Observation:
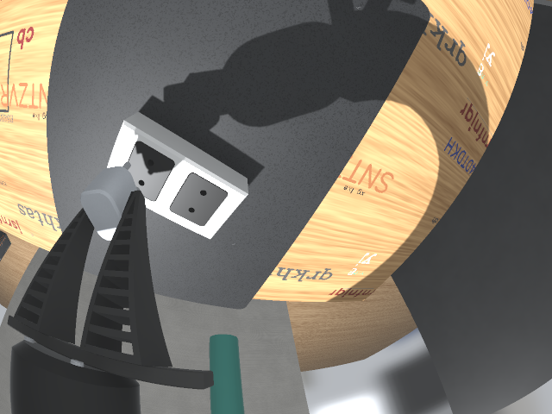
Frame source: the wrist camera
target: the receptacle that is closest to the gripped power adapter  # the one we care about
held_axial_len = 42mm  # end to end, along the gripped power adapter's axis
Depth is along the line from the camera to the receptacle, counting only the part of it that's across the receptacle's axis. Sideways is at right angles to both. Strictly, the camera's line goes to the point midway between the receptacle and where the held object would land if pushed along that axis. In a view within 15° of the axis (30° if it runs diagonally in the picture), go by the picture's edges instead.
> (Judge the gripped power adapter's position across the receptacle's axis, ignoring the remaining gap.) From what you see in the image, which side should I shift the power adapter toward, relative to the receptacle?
The right
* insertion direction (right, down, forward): [-0.14, -0.60, 0.79]
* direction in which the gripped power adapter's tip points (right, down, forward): [-0.11, -0.62, 0.78]
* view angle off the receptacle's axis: 36.0 deg

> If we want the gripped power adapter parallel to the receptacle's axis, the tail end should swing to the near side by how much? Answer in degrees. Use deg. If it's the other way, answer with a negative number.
2.3

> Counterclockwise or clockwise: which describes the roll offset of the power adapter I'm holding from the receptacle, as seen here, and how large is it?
Counterclockwise, 40.5°.

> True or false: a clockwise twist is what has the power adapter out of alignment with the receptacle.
False
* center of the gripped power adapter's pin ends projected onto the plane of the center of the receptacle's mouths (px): (139, 168)
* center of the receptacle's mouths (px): (145, 173)
